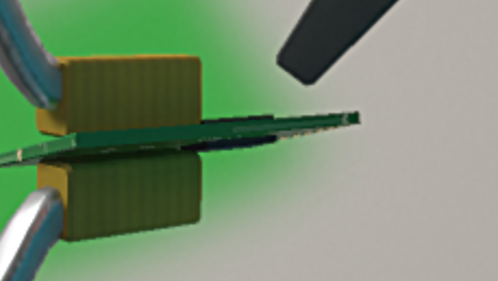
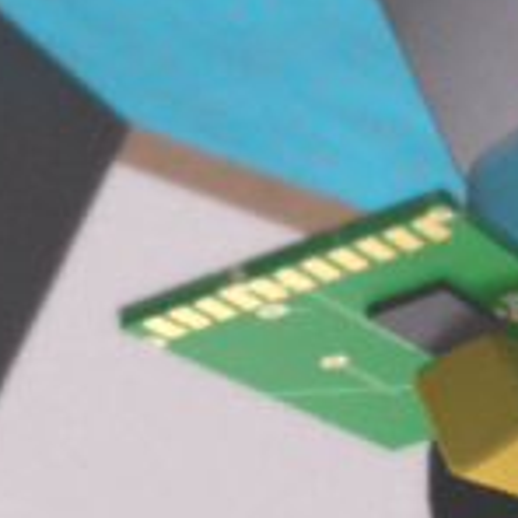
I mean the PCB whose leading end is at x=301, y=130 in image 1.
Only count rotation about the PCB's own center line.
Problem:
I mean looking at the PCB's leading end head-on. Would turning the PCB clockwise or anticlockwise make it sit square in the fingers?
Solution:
Anticlockwise

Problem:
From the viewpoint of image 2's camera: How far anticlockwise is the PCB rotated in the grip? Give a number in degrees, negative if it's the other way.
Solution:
-13

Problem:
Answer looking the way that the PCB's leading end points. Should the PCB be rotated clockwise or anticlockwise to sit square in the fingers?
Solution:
Clockwise

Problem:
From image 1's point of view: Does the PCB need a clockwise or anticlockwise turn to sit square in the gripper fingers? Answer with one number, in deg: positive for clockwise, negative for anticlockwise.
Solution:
+13
